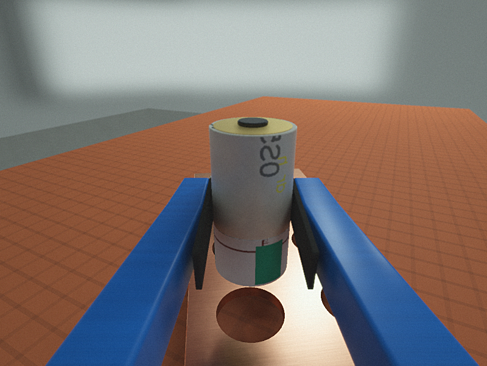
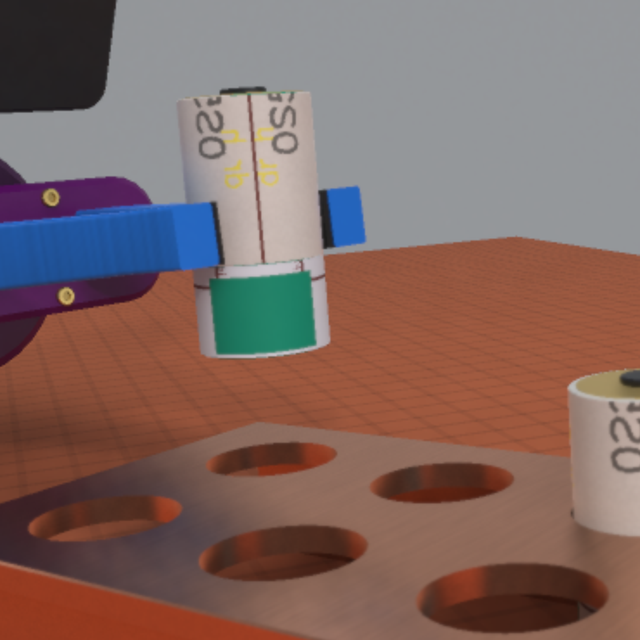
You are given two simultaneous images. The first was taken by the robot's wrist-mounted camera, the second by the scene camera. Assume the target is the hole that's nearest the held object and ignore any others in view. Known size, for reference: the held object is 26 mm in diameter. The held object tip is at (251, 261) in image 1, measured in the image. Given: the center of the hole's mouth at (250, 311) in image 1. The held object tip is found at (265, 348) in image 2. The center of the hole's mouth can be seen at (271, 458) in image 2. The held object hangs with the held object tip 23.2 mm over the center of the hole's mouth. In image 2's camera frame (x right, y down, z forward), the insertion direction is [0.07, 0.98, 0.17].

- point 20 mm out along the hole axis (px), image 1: (250, 271)
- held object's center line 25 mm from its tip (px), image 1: (251, 200)
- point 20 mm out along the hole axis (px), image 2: (263, 362)
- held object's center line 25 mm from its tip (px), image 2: (254, 223)
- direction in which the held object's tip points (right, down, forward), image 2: [0.07, 0.98, 0.17]
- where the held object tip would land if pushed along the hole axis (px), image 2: (275, 459)
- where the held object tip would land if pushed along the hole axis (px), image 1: (250, 309)

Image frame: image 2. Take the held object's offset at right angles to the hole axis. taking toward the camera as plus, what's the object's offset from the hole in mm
+1 mm

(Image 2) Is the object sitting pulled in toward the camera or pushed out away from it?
Pulled in toward the camera, 1 mm.

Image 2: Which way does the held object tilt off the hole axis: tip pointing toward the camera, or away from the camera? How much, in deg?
0°
